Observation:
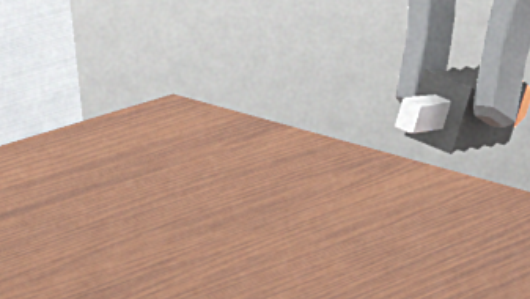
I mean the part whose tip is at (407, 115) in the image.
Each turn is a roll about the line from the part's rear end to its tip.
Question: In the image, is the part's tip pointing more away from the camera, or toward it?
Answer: Toward
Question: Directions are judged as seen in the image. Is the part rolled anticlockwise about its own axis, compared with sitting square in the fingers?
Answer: No
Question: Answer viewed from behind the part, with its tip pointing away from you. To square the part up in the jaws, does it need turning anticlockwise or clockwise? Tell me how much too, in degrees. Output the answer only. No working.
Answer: Clockwise, 15°
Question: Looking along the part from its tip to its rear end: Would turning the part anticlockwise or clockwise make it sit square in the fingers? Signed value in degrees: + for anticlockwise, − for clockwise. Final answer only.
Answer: 15
